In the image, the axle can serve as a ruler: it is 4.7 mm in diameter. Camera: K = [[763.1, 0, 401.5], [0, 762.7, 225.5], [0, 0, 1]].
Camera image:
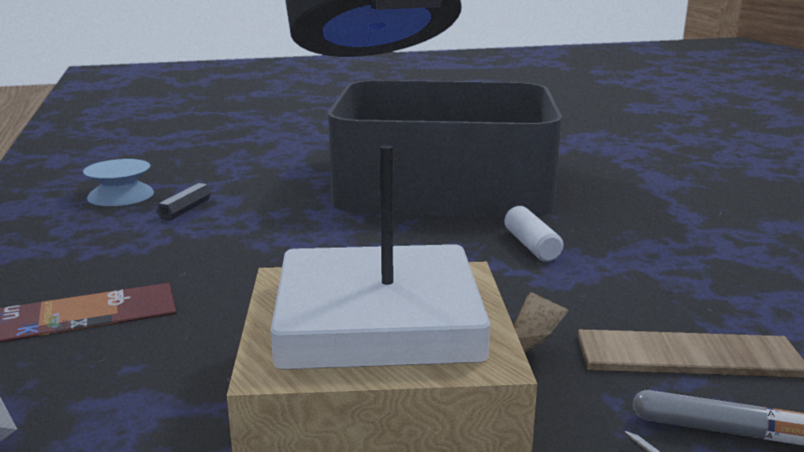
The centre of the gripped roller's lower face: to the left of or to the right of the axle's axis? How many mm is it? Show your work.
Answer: Bottom at [376, 26], axle at [386, 146]
Gap along the axis ≈ 42.4 mm
Pushed straight on, it lands at [378, 148]
Its miss has a component of 8.2 px to the left
Scale that way ≈ 2.81 px/mm
Offset = 8.2 / 2.81 = 2.9 mm
Answer: Left, 2.9 mm

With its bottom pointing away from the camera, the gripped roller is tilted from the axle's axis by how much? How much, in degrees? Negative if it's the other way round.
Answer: -28

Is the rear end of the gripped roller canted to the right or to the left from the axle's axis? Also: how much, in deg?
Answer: Left, 9°
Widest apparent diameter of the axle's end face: 13 px
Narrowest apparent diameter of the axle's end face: 4 px
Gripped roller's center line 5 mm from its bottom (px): [374, 11]
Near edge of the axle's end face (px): [386, 148]
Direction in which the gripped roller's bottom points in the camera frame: [0.16, 0.98, -0.11]
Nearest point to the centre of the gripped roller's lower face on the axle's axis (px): [385, 25]
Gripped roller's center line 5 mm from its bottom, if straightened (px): [376, 10]
